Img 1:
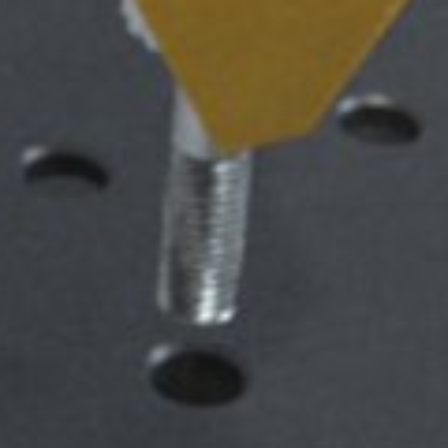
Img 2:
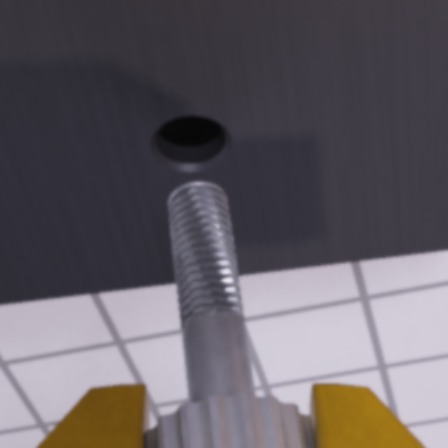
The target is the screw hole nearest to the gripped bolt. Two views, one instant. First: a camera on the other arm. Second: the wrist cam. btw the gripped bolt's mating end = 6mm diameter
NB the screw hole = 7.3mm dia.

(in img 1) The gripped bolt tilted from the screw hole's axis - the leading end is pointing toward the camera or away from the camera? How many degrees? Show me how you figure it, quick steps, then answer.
If it were straight, the gripped bolt would be seen about 55° from end-on
It's seen about 51° from end-on
Its back end leans 55 - 51 = 4° toward the camera, so its leading end points away from the camera
So: Away, 4°
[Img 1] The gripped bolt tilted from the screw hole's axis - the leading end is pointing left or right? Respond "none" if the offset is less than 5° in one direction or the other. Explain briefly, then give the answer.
Leading end at (196, 303)
10 mm back along its center line: (207, 195)
If it were straight, that would be at (207, 191)
The difference has a component of 0.5 px right
At about 13.73 px/mm, that's 0.5 / 13.73 = 0.0 mm
Its back end leans asin(0.0 / 10) = 0° that way
So: none
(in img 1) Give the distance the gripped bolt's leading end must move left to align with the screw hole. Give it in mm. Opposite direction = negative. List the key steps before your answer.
Leading end at (196, 303), screw hole at (198, 373)
Gap along the axis ≈ 6.8 mm
Pushed straight in, it lands at (190, 376)
Its miss has a component of 7.6 px left
Scale that way ≈ 13.16 px/mm
Offset = 7.6 / 13.16 = 0.6 mm
So: -0.6
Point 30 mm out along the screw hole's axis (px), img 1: (229, 32)
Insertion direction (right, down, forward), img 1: [-0.07, 0.86, 0.50]
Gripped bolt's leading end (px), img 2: (197, 199)
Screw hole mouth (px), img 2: (191, 144)
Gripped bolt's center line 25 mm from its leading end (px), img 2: (226, 429)
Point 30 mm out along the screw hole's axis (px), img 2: (204, 404)
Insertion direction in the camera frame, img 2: [-0.04, -0.67, 0.74]
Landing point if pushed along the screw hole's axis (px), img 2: (194, 148)
